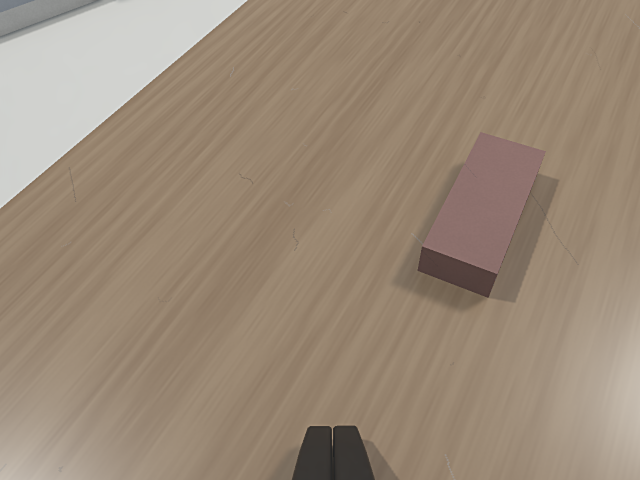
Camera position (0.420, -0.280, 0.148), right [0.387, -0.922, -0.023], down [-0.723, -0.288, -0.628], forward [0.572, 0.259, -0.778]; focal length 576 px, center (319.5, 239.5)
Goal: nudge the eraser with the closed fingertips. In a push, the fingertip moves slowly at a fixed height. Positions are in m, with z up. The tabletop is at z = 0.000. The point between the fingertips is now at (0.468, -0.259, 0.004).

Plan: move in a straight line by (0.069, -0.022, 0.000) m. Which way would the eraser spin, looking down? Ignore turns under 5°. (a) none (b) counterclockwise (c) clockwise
b
